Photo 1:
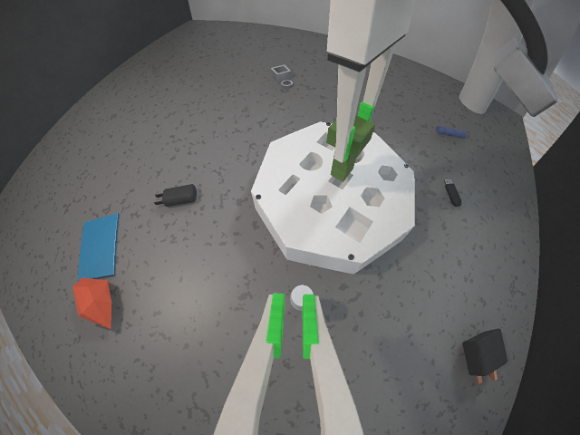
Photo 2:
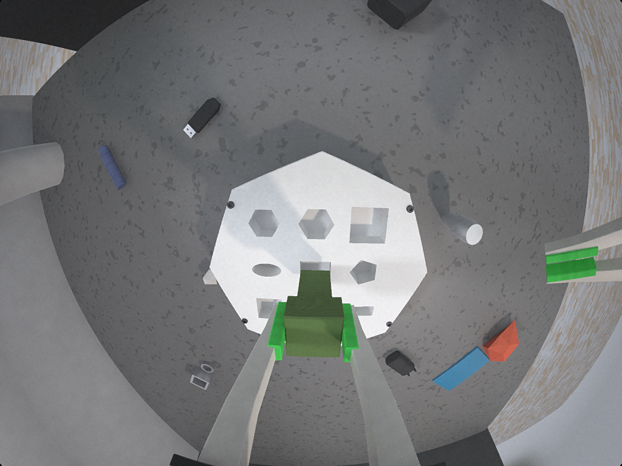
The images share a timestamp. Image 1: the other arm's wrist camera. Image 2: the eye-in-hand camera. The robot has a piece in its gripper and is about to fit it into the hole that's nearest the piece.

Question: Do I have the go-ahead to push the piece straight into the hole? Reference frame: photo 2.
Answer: Yes. It's lined up and straight, so push it straight in.
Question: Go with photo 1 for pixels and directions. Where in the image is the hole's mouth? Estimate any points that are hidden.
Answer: [341, 178]
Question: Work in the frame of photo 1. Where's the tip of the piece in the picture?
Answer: [341, 171]
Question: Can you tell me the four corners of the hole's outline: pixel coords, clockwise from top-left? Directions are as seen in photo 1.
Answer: [339, 167], [353, 175], [342, 189], [327, 181]
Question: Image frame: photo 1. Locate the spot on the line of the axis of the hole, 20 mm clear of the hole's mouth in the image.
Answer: [343, 167]
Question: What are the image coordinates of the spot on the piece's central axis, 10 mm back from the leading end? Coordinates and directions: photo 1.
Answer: [343, 166]
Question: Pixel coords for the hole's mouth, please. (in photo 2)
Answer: [315, 271]
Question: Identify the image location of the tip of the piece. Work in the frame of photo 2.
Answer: [315, 279]
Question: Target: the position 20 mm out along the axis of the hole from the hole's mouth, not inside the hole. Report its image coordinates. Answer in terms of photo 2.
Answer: [315, 283]
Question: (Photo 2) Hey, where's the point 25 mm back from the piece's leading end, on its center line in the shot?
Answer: [314, 295]
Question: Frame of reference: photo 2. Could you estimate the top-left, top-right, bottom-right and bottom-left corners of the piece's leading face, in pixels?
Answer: [300, 269], [329, 270], [328, 288], [300, 287]
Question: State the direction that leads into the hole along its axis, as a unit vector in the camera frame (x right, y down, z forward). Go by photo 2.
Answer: [0.03, -0.32, 0.95]
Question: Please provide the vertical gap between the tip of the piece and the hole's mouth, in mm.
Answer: 12.0
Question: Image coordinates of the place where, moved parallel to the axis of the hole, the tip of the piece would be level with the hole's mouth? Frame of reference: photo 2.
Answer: [315, 272]
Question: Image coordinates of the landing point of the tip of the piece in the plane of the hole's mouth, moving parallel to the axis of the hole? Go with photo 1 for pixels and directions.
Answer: [340, 177]
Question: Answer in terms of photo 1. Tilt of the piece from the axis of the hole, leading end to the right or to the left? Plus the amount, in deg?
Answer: 0°
